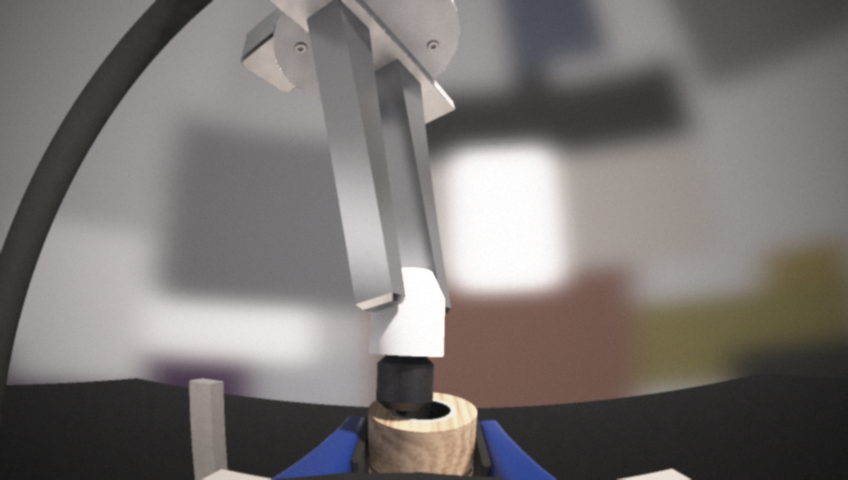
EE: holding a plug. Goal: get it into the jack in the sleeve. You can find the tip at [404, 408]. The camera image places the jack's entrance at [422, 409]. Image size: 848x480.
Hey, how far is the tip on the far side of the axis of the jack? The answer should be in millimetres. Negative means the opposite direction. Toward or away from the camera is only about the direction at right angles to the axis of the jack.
-3
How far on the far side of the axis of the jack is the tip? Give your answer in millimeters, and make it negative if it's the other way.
-3
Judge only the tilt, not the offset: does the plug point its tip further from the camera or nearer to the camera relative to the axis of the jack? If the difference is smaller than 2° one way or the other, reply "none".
nearer
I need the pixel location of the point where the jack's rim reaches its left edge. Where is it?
[394, 408]
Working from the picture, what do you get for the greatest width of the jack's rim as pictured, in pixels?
56 px
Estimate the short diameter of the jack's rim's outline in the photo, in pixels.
20 px
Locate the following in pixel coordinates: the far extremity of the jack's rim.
[422, 399]
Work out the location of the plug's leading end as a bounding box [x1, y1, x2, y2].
[384, 405, 424, 410]
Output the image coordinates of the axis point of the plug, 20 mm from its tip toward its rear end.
[406, 332]
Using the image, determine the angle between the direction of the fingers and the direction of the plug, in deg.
13°
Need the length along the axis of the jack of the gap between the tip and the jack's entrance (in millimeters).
2 mm
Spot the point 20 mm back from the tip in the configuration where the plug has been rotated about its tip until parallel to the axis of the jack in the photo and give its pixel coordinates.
[405, 333]
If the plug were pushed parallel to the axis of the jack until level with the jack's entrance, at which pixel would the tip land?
[404, 413]
